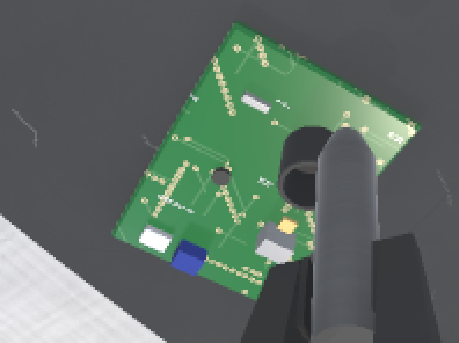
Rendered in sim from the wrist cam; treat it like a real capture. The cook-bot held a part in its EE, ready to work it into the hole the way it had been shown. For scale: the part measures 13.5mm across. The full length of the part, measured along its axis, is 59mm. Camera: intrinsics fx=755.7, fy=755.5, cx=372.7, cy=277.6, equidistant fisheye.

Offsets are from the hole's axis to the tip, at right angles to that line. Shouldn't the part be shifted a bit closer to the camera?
No
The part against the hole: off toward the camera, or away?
toward the camera
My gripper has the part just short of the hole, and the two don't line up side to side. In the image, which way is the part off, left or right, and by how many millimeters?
Right, 8.1 mm
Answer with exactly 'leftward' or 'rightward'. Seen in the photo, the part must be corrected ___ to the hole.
leftward
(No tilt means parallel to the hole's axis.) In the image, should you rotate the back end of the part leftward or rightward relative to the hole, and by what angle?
Leftward, 2°
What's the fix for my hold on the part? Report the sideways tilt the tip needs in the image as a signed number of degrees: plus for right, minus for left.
2°
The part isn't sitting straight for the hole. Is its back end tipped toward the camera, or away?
Away
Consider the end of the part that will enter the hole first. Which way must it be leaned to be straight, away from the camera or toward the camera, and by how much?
Away from the camera, 4°
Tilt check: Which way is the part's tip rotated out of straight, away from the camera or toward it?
The tip is rotated 4° toward the camera.
